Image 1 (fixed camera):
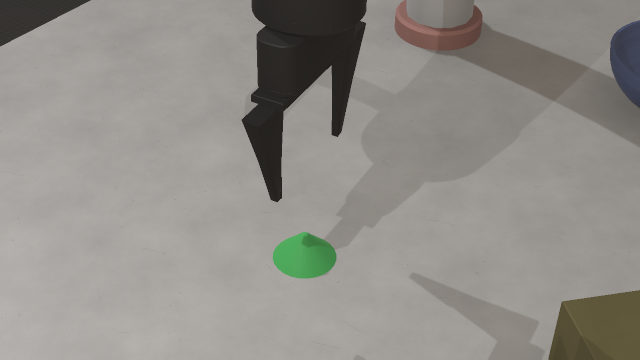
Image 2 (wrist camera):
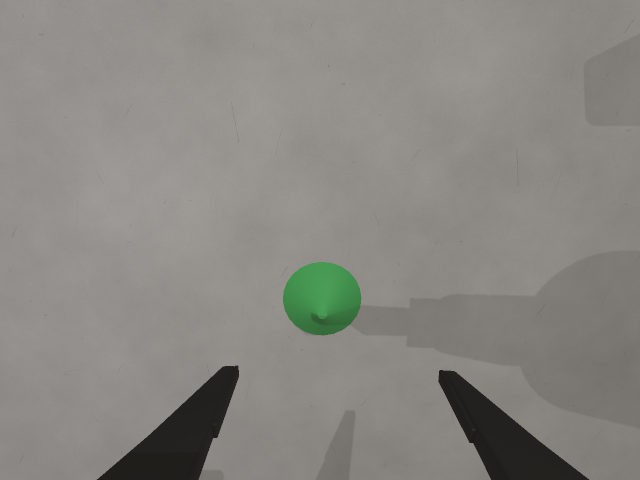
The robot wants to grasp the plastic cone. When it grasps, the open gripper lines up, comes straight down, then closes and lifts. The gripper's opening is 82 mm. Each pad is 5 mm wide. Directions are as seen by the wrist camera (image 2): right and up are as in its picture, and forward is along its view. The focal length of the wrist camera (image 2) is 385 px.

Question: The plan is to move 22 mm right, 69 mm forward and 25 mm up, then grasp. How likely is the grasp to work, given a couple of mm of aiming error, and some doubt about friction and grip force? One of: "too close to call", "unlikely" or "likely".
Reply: unlikely
